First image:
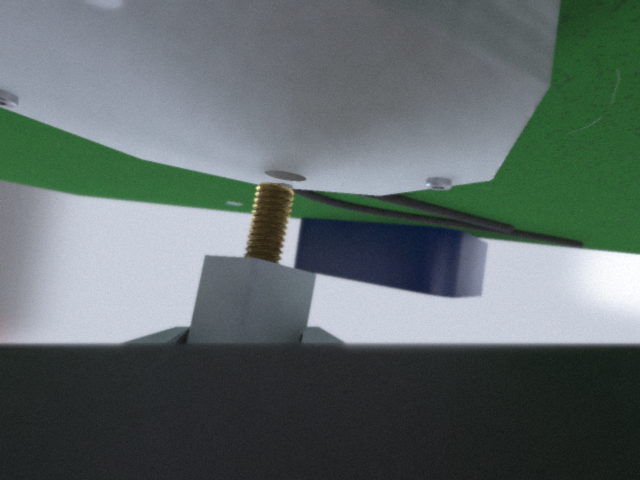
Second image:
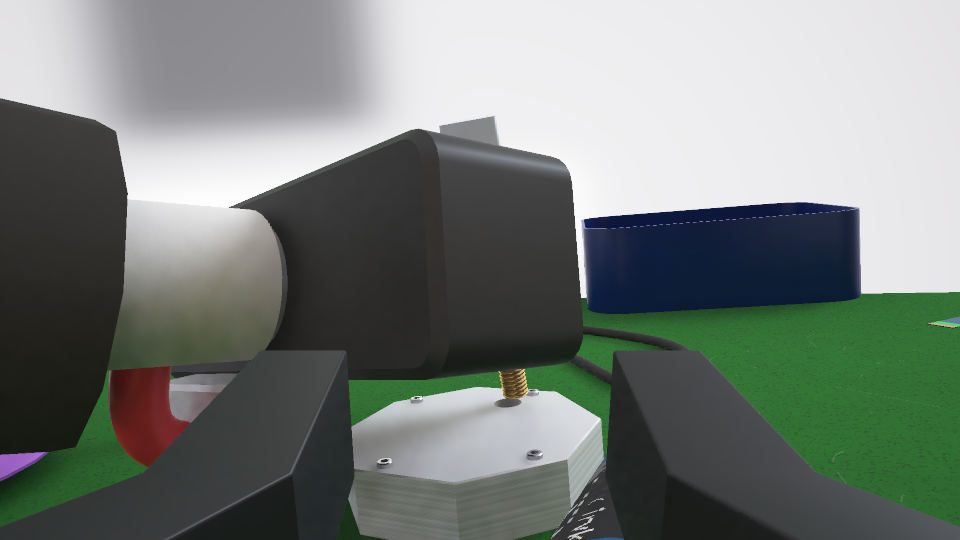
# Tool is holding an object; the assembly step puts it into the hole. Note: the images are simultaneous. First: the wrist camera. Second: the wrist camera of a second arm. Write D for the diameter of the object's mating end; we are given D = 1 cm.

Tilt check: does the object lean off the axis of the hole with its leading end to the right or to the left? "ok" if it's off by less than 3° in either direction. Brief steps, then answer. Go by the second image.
Leading end at (515, 394)
50 mm back along its center line: (494, 269)
If it were straight, that would be at (505, 264)
The difference has a component of 11.5 px to the left
At about 2.71 px/mm, that's 11.5 / 2.71 = 4.2 mm
Its tail end leans asin(4.2 / 50) = 5° that way, so its leading end points to the right
Final answer: Right
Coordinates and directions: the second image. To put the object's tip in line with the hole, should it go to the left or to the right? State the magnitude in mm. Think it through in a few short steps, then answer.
Leading end at (515, 394), hole at (507, 402)
Gap along the axis ≈ 3.2 mm
Pushed straight in, it lands at (516, 402)
Its miss has a component of 8.8 px to the right
Scale that way ≈ 2.61 px/mm
Offset = 8.8 / 2.61 = 3.4 mm
Final answer: 3.4 mm left
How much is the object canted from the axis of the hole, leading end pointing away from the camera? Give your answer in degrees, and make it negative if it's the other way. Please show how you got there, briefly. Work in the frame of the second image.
If it were straight, the object would be seen about 73° from end-on
It's seen about 66° from end-on
Its tail end leans 73 - 66 = 7° nearer to the camera, so its leading end points further from the camera
Final answer: 7
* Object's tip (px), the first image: (276, 188)
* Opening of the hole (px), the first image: (285, 176)
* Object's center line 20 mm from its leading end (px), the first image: (261, 264)
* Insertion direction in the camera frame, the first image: [0.14, -0.99, 0.03]
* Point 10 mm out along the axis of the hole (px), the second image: (505, 377)
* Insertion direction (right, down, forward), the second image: [0.09, 0.99, 0.12]
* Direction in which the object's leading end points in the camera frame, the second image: [0.17, 0.96, 0.24]
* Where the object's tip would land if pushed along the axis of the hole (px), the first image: (277, 176)
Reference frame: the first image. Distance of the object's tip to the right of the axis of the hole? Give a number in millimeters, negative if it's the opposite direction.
-2.0
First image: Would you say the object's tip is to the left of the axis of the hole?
Yes
